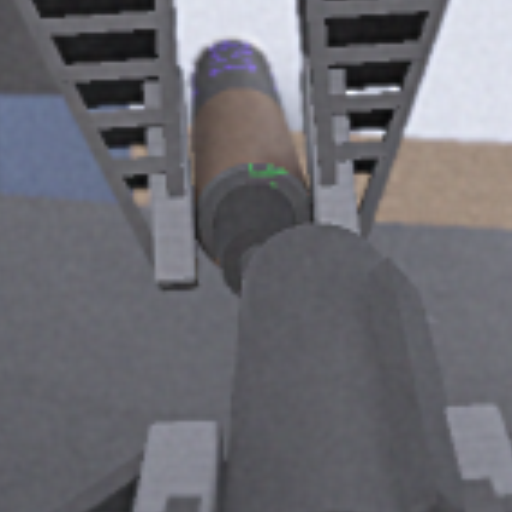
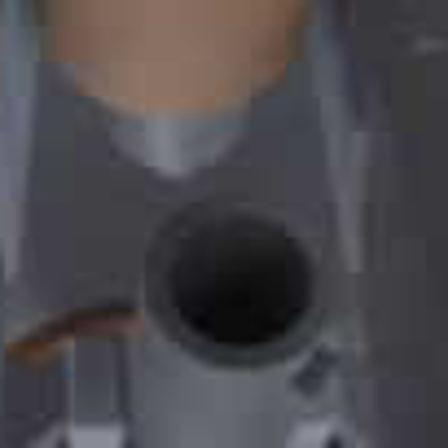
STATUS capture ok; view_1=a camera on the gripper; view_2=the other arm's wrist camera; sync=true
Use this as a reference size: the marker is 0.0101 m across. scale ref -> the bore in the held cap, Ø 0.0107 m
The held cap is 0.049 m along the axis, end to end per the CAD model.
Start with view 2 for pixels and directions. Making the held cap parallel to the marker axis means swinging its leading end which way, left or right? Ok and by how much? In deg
left, 5 degrees
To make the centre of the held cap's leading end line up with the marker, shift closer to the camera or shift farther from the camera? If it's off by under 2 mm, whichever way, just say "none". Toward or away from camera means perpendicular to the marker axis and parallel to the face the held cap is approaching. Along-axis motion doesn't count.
farther
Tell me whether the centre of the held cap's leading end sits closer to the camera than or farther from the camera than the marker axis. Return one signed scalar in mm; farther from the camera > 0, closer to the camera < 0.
-5
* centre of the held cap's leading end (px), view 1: (316, 293)
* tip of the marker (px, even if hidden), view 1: (267, 298)
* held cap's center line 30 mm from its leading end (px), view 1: (326, 454)
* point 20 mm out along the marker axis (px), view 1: (282, 386)
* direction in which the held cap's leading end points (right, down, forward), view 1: [-0.08, -0.21, 0.98]
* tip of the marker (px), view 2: (177, 159)
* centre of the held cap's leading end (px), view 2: (241, 279)
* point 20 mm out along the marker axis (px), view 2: (181, 250)
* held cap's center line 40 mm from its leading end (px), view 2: (198, 400)
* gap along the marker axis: 12 mm
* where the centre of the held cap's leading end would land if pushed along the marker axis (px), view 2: (245, 227)
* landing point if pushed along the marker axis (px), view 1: (305, 248)
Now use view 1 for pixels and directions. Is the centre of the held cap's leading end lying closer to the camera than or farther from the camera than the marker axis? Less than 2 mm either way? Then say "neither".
closer
